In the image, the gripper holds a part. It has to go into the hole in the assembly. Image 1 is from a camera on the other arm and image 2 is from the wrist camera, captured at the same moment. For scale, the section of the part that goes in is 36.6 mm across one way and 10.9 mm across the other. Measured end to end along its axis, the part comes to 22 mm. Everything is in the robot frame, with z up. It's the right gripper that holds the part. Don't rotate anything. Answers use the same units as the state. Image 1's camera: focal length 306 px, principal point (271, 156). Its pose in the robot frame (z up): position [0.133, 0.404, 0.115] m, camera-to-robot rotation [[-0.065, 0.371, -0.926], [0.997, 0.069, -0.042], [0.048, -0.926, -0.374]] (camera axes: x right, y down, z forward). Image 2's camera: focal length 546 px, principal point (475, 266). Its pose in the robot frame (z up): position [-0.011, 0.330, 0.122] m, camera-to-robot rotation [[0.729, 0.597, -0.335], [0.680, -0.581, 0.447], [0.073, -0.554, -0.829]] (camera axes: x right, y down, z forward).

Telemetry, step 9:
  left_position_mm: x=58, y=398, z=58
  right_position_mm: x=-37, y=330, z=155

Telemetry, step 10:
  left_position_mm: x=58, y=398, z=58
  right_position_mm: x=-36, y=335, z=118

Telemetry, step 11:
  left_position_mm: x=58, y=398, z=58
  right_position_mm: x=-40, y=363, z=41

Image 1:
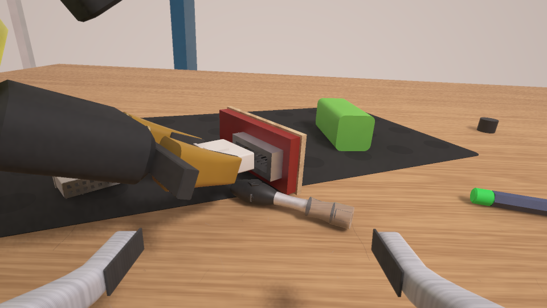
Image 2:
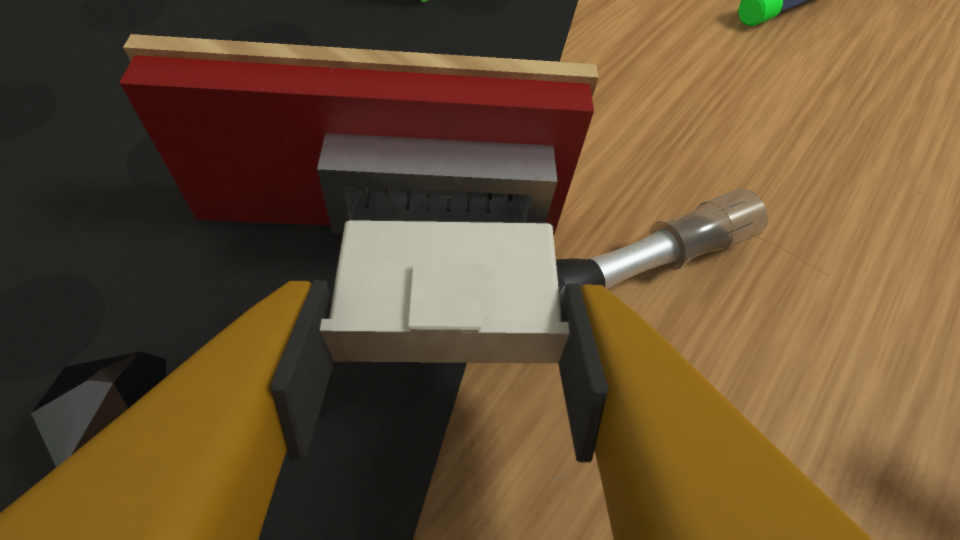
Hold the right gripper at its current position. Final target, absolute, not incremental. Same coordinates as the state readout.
x=-40, y=363, z=41
